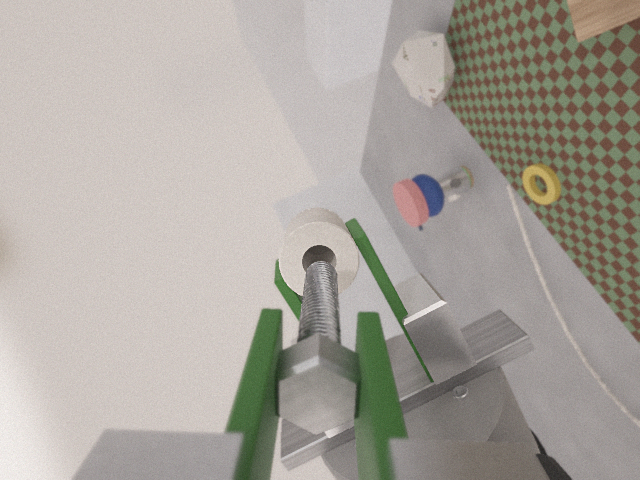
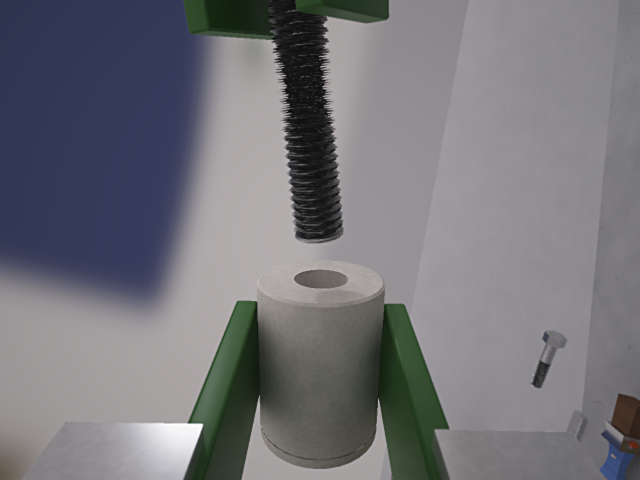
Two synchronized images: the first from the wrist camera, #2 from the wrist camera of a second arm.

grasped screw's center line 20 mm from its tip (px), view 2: (306, 102)
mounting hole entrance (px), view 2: (321, 278)
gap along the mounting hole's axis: 7.8 mm
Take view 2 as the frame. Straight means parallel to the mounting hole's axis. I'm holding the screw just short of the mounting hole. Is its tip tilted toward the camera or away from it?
Away from the camera.
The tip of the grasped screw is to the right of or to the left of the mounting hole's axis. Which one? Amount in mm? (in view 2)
left, 0.4 mm
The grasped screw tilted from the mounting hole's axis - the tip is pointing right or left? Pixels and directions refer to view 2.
right
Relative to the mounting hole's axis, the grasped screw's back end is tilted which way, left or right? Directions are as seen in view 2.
left
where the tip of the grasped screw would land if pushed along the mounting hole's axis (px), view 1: (320, 266)
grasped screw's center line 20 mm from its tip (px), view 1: (319, 318)
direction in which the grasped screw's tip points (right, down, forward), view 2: [0.09, 0.93, 0.35]
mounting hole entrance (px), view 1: (319, 261)
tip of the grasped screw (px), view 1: (321, 275)
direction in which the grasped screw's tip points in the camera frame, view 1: [0.02, -0.34, 0.94]
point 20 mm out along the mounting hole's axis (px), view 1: (321, 286)
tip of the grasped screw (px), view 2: (319, 235)
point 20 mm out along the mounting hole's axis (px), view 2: (323, 155)
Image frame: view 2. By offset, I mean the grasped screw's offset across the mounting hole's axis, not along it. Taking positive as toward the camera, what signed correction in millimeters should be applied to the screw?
-1.3 mm
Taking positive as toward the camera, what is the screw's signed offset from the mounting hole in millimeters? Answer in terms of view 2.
+1.3 mm
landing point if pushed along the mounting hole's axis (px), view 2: (318, 281)
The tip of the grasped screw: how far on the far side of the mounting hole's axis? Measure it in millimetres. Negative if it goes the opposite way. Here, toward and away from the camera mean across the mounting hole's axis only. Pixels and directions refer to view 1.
1.3
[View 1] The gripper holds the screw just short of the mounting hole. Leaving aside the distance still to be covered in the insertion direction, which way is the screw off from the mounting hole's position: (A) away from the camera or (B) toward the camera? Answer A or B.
A
